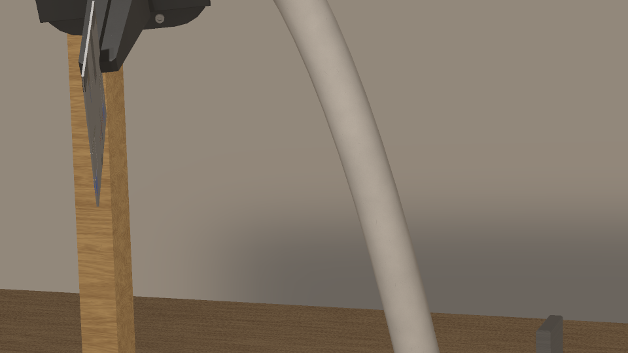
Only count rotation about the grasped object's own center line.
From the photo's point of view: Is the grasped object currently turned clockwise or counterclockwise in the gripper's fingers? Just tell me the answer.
Clockwise

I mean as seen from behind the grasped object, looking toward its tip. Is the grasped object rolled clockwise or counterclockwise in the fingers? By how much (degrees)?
4.4° counterclockwise
